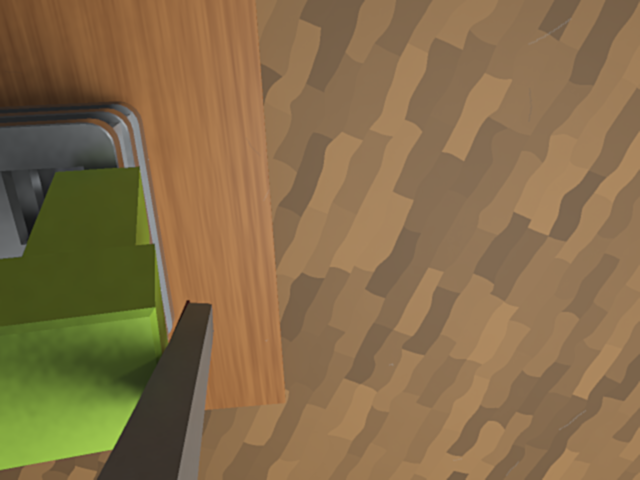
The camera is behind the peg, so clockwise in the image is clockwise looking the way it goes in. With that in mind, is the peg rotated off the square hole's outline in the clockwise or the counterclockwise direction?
It's rotated off in the clockwise direction.
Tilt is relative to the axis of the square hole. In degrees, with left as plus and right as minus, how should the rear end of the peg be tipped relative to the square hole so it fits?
+10°
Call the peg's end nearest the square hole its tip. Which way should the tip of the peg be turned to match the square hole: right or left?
Right
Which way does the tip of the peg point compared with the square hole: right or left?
Left
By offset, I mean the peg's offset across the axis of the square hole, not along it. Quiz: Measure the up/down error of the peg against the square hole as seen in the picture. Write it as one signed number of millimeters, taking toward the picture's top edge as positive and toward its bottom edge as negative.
+1.5 mm
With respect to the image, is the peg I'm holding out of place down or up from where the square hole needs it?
up
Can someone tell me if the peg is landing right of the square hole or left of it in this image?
It's landing right of it.
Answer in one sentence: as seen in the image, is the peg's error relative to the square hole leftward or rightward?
Its error is rightward.
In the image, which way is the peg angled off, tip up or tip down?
Tip up
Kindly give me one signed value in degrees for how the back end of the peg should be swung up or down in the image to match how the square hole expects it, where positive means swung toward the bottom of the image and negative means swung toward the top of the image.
-6°
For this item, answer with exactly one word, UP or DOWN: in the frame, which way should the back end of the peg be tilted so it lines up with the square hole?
UP
